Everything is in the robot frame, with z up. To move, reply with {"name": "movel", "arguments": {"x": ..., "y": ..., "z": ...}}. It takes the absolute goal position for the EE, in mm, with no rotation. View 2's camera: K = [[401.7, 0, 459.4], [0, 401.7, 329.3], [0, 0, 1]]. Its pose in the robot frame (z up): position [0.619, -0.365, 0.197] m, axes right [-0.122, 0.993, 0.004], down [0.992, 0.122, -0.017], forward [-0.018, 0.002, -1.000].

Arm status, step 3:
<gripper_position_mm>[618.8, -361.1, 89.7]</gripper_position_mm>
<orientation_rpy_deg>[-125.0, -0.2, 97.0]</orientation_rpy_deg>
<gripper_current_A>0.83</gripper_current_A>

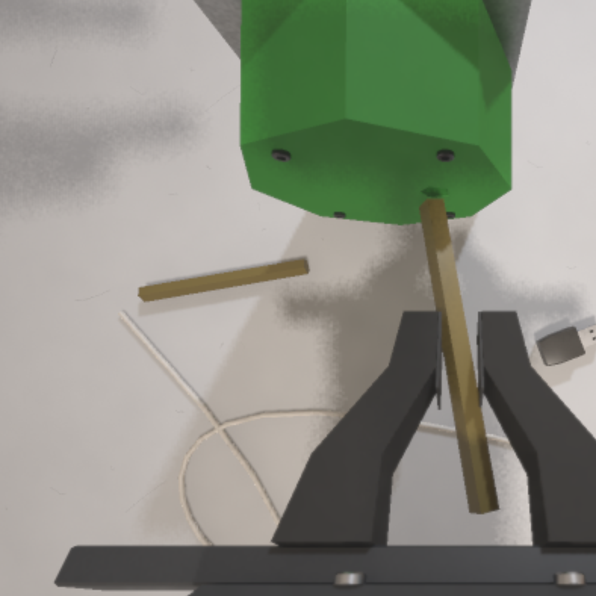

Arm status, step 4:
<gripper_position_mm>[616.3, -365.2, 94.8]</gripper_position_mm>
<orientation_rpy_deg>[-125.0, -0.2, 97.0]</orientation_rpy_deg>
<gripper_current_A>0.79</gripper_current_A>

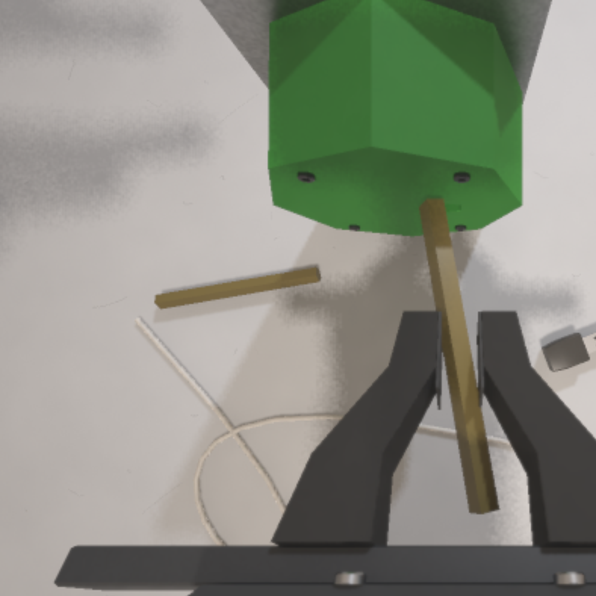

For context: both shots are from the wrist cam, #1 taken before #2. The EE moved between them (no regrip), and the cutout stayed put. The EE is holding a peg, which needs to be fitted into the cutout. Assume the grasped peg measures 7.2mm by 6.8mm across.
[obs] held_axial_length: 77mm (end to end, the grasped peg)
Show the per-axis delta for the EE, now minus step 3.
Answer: [-2.5, -4.1, 5.1]
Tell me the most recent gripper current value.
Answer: 0.79 A
